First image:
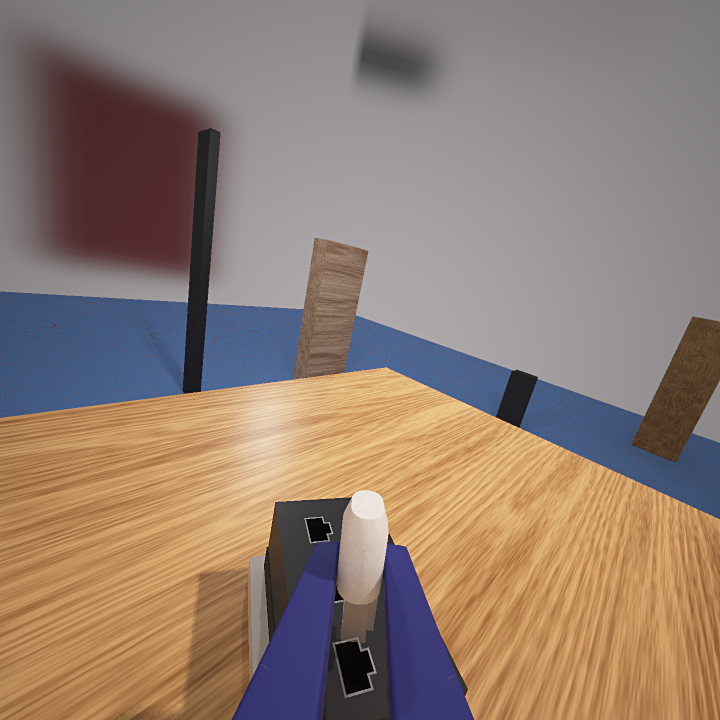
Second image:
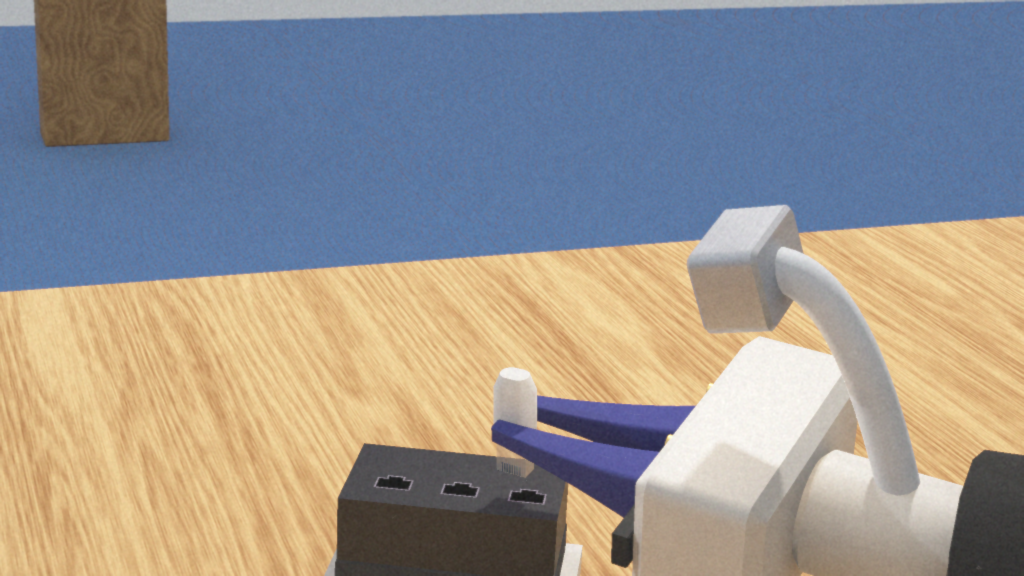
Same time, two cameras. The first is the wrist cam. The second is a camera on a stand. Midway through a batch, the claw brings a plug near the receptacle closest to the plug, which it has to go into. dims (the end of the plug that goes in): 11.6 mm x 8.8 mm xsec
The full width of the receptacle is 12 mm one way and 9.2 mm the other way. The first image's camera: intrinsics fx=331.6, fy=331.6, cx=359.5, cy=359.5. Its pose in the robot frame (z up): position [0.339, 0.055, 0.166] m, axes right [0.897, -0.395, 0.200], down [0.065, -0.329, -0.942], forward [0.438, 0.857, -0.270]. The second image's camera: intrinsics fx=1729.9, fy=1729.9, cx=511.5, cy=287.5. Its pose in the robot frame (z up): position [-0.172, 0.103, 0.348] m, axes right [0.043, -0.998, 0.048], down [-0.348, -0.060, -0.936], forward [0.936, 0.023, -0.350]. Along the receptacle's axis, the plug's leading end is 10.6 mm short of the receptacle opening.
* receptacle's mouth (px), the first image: (352, 665)
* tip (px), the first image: (353, 620)
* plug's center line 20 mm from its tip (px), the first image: (360, 563)
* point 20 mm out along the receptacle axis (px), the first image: (366, 612)
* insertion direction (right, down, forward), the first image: [-0.20, 0.94, 0.27]
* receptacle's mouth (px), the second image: (527, 497)
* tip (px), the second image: (515, 469)
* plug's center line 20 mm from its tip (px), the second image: (515, 421)
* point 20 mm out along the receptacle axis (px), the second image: (530, 447)
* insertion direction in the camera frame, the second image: [-0.05, 0.94, 0.35]
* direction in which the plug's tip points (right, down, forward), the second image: [0.01, 0.90, 0.43]
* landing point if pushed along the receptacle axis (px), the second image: (514, 496)
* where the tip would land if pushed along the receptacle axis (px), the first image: (346, 646)
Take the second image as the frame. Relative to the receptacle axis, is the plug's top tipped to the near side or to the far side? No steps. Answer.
near side
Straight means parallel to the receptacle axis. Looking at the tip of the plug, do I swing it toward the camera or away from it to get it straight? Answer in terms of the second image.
Toward
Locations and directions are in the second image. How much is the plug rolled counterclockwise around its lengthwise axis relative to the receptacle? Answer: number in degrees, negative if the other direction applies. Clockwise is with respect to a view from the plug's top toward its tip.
-21
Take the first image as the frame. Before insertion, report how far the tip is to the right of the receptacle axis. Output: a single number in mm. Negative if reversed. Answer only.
-2.9
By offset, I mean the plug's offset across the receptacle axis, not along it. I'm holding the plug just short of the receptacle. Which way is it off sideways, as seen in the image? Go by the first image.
Left.
